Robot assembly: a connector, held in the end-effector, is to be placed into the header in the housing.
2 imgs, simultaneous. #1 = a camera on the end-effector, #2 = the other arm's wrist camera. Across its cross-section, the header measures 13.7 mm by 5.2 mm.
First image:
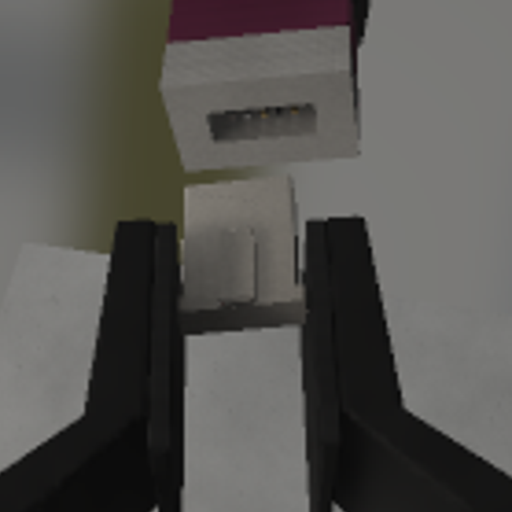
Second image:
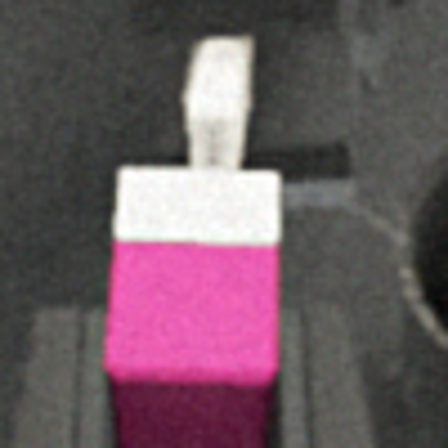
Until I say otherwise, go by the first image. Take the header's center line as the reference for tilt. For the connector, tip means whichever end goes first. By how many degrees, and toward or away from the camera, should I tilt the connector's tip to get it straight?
3.3 degrees, away from the camera.
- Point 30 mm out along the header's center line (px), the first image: [253, 314]
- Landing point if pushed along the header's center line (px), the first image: [244, 131]
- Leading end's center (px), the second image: [212, 161]
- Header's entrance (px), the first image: [263, 123]
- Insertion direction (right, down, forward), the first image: [0.04, -0.78, 0.63]
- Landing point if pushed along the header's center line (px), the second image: [209, 235]
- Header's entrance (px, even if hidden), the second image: [199, 251]
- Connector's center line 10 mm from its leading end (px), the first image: [241, 257]

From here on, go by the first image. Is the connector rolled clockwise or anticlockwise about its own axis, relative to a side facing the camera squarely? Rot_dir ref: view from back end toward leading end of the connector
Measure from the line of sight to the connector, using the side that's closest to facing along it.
Anticlockwise
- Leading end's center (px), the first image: [240, 190]

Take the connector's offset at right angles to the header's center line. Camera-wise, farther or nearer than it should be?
Farther

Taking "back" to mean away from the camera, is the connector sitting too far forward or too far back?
too far back
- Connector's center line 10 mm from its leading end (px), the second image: [221, 100]

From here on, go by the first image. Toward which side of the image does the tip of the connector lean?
Left

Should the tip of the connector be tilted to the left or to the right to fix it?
The tip should be tilted to the right.

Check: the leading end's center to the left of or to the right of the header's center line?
Left

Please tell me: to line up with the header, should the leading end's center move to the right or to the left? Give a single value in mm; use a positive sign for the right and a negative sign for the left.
2.3
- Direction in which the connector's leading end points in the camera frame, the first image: [-0.02, -0.82, 0.58]

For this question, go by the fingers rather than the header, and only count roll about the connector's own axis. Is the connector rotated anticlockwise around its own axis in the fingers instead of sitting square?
Yes
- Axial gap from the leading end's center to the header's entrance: 10.4 mm
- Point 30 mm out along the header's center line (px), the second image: [208, 55]
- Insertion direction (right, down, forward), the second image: [-0.04, 0.83, -0.56]

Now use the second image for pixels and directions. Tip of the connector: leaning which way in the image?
Left

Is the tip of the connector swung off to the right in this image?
No.
